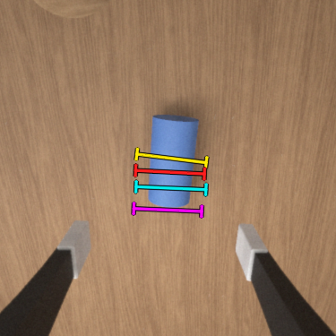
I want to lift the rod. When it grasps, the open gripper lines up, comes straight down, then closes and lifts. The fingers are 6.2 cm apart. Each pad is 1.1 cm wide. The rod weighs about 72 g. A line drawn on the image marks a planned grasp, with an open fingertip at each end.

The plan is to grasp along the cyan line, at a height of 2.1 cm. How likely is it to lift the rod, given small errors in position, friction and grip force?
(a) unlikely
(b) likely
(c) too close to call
b
